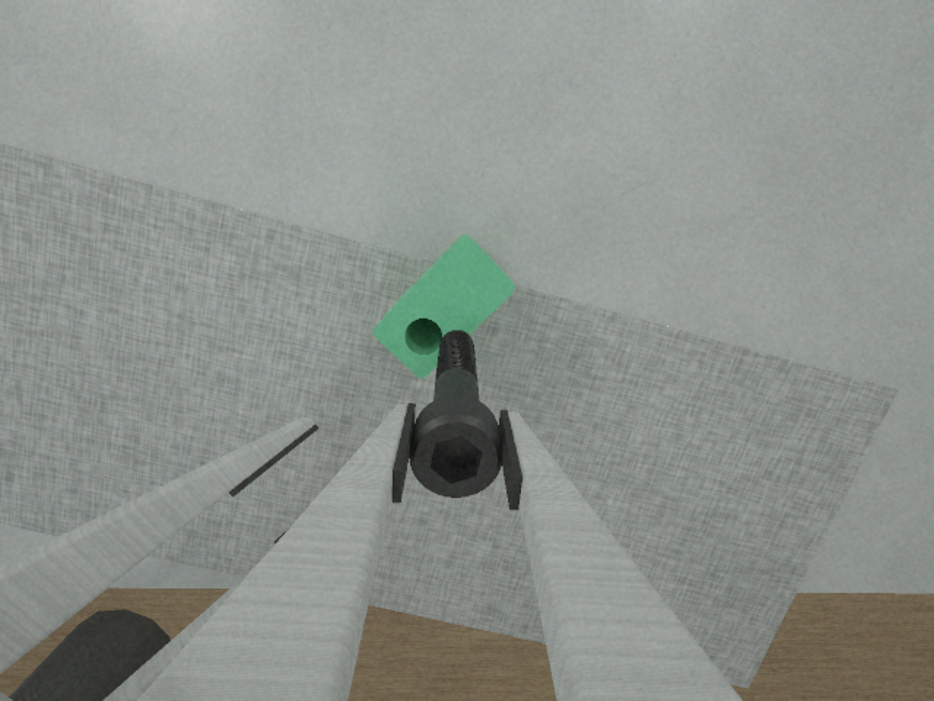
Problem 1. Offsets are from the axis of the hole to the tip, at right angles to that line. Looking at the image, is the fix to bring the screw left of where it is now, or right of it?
The fix is to bring it left.

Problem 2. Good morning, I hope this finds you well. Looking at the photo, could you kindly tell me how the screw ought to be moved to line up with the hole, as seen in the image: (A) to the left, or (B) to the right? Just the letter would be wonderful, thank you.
A

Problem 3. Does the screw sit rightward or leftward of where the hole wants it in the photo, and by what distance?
Rightward, 15 mm

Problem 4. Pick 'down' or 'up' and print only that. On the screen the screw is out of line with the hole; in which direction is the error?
down

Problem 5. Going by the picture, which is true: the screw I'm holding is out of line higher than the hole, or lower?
lower

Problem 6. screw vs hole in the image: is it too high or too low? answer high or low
low

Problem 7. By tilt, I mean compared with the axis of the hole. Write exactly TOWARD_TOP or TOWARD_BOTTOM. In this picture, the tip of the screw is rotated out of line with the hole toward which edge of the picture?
TOWARD_TOP

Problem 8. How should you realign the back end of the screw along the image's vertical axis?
Tilt it up
